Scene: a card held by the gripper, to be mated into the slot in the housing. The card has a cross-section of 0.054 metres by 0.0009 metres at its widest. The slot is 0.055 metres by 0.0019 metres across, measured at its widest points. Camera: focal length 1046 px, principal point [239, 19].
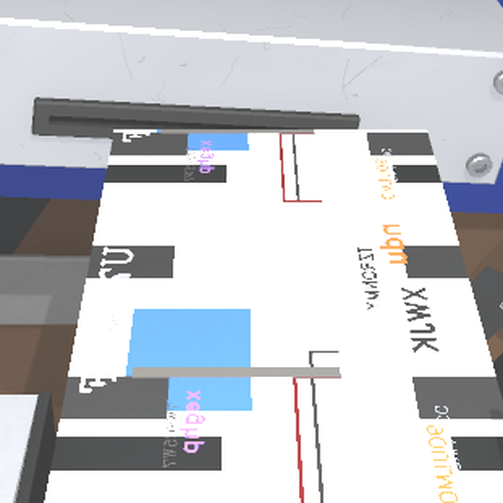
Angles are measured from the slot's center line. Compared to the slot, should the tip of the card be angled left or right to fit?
Left.
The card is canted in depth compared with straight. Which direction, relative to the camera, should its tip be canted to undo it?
Toward the camera
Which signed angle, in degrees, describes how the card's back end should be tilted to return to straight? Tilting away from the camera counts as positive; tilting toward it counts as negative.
+3°
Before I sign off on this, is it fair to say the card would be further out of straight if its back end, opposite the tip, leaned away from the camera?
No
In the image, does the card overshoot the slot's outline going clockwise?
No.
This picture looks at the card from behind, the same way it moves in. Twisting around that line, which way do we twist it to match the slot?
Clockwise.
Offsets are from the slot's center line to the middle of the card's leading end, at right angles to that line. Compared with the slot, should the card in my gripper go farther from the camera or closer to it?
It should go farther from the camera.
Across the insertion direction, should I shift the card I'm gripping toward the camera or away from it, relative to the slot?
I should shift it away from the camera.
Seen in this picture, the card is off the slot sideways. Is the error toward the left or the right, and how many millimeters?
Toward the right, 12.0 mm
